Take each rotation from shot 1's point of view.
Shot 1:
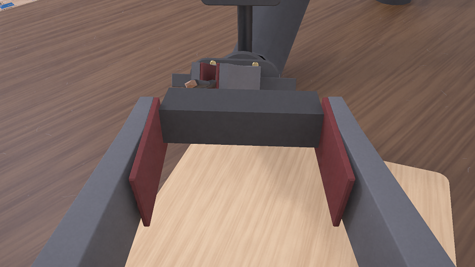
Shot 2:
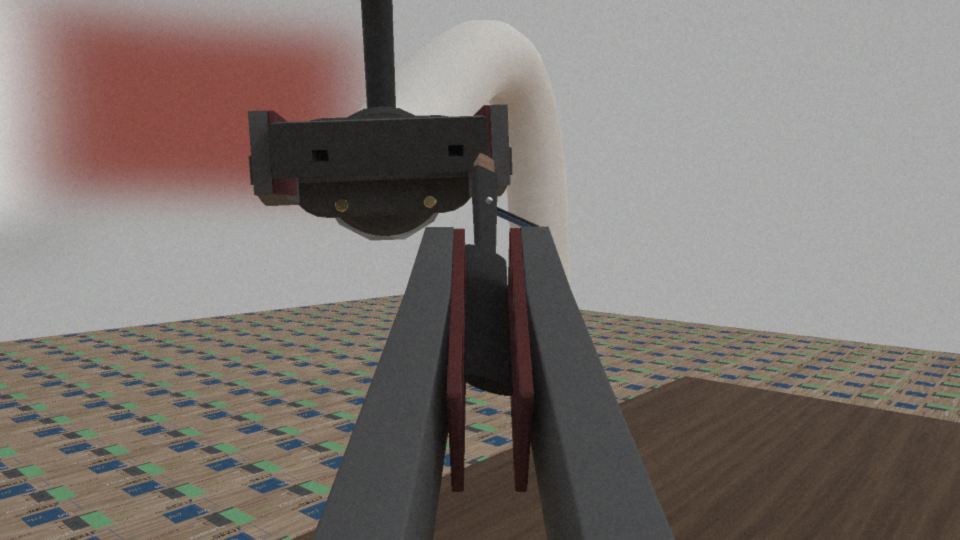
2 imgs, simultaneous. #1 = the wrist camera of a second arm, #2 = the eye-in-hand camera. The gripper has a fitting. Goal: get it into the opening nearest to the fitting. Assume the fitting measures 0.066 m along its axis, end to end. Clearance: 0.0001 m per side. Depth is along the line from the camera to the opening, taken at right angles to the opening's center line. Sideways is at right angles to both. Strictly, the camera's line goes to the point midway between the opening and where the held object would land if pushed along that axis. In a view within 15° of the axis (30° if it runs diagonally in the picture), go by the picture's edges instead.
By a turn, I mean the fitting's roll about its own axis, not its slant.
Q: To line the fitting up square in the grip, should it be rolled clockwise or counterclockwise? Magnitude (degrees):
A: Clockwise, 28.5°

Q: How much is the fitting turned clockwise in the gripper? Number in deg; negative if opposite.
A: -28.5
